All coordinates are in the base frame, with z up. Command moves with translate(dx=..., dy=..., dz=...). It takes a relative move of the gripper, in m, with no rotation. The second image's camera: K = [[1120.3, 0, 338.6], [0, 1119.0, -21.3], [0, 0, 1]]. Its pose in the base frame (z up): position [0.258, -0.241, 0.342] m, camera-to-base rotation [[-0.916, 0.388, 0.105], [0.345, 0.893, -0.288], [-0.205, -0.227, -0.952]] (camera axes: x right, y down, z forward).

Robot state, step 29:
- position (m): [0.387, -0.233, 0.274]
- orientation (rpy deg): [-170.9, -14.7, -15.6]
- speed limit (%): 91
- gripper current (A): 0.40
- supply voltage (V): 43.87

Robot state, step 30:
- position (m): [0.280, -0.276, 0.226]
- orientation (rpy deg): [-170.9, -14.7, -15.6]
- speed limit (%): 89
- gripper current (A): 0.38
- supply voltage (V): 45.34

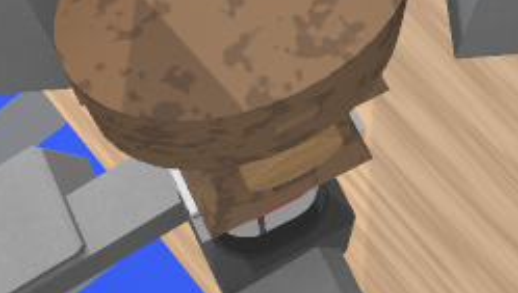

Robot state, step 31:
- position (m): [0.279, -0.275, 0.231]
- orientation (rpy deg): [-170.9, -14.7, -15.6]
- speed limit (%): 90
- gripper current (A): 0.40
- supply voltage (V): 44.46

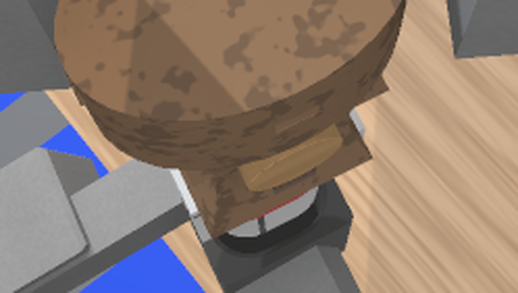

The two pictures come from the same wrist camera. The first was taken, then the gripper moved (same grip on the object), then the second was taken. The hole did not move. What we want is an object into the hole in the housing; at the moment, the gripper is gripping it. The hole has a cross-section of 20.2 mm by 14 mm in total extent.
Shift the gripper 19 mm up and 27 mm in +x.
translate(dx=0.027, dy=0.000, dz=0.019)

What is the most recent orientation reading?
[-170.9, -14.7, -15.6]

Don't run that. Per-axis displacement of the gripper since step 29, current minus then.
[-0.108, -0.042, -0.043]
